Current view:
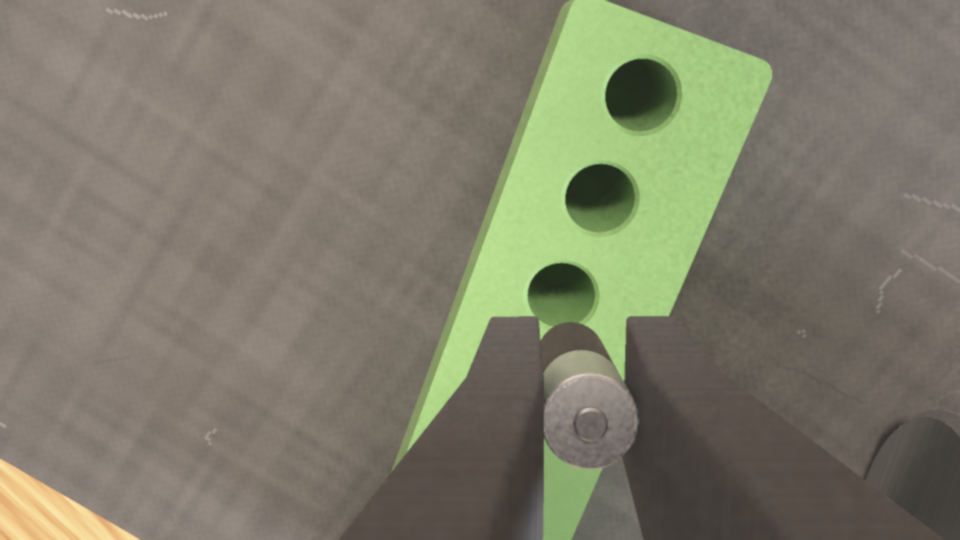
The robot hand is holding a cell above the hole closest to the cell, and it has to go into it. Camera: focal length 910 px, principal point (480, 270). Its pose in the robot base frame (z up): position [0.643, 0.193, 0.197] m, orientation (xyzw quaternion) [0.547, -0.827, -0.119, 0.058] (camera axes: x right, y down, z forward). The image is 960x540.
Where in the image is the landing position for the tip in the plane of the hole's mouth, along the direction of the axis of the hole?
(561, 302)
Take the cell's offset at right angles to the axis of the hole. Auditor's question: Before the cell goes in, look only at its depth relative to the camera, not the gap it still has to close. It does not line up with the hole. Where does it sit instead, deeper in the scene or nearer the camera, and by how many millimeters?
Deeper in the scene, 1.1 mm
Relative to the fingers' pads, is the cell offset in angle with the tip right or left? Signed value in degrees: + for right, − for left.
1
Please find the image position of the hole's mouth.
(561, 296)
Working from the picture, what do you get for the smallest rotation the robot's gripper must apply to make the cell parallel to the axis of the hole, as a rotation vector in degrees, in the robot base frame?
[-3, -10, 0]
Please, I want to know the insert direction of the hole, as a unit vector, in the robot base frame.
[0.00, 0.00, -1.00]
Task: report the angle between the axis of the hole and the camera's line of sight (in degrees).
17°
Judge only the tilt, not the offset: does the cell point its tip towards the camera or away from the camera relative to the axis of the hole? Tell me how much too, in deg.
away, 11°
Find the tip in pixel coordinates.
(570, 355)
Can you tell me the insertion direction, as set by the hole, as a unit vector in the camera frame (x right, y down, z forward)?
[0.03, -0.26, 0.97]
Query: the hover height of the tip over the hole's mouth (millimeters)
27.9 mm
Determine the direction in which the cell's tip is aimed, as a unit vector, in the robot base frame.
[-0.18, 0.06, -0.98]
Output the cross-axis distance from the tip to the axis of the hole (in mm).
1.1 mm
